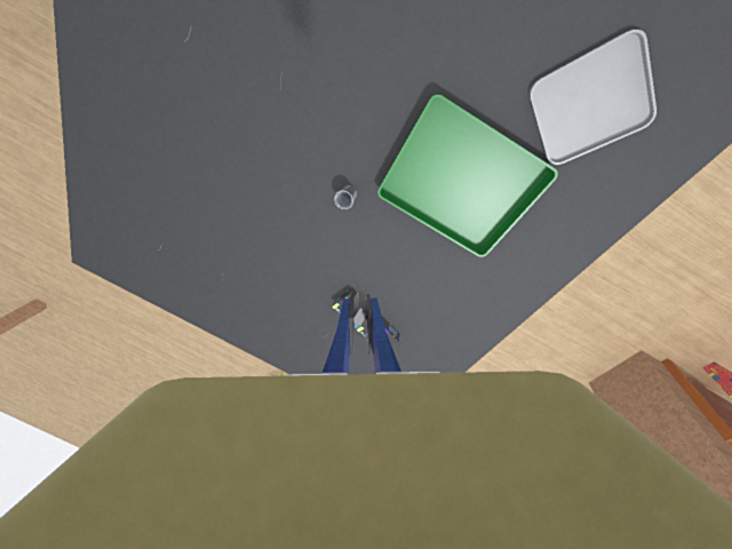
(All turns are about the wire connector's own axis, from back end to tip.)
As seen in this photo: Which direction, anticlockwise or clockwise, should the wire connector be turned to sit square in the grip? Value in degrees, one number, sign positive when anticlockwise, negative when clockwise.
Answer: 31.1
